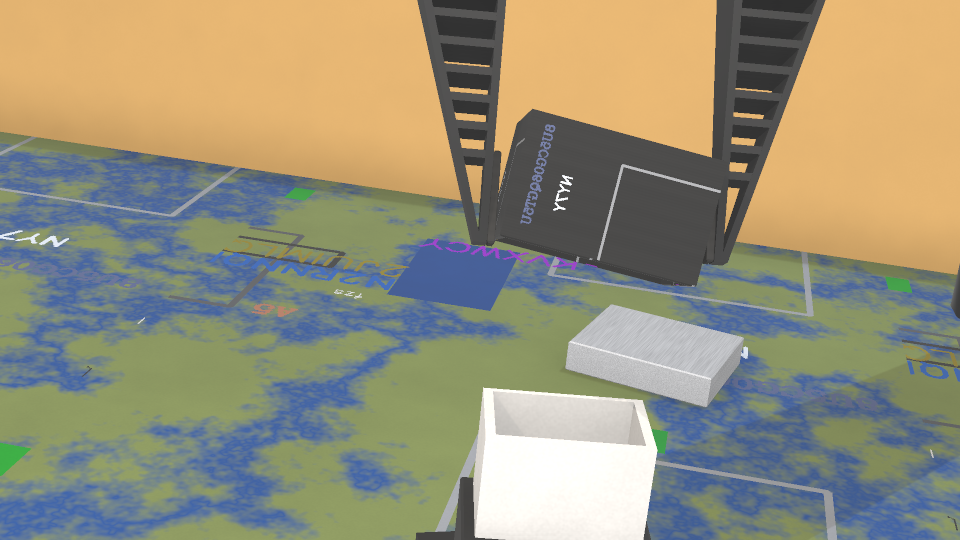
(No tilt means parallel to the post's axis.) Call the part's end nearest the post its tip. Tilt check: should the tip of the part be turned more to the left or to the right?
right

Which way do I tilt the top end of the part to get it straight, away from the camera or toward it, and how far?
Toward the camera, 22 degrees

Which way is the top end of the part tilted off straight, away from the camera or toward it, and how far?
Away from the camera, 22 degrees

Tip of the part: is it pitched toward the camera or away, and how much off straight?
Toward, 22°

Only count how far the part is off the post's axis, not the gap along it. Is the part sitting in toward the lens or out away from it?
out

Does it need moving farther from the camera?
No.

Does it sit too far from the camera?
Yes.
